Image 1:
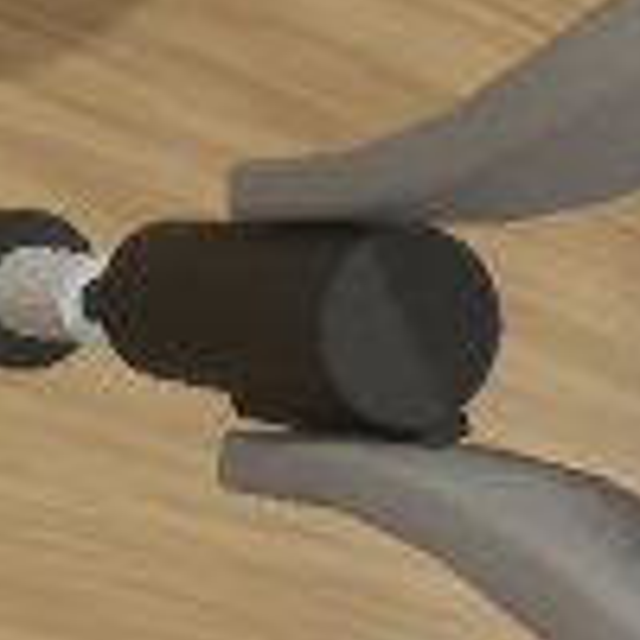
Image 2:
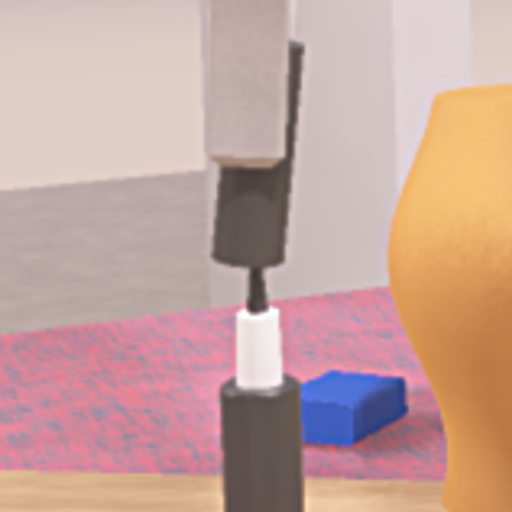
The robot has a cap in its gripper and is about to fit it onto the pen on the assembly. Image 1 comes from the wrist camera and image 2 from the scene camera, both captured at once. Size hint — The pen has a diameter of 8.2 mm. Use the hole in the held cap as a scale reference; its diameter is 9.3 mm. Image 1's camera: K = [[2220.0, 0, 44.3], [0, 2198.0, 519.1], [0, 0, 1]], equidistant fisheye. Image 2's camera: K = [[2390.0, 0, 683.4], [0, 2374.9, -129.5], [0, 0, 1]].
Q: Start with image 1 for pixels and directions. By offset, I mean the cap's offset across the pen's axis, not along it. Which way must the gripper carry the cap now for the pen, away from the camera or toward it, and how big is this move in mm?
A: Toward the camera, 1 mm.
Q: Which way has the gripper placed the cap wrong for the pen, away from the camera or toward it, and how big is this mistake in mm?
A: Away from the camera, 1 mm.
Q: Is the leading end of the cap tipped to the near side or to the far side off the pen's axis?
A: far side
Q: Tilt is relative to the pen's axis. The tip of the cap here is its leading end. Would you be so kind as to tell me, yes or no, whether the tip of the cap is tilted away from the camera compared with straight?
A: Yes
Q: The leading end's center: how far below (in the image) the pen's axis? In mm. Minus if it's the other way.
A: -1
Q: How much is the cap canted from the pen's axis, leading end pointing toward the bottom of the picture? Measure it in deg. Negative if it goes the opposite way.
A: 1
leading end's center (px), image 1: (173, 299)
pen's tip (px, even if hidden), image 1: (150, 307)
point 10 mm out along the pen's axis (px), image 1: (213, 316)
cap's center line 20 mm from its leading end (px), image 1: (279, 311)
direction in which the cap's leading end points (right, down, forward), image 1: [-0.33, -0.13, 0.93]
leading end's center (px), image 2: (247, 260)
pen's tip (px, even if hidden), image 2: (256, 265)
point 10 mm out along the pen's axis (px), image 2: (254, 211)
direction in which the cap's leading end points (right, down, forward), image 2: [-0.10, 0.99, 0.06]
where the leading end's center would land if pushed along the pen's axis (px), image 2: (247, 266)
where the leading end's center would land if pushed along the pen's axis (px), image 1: (165, 298)
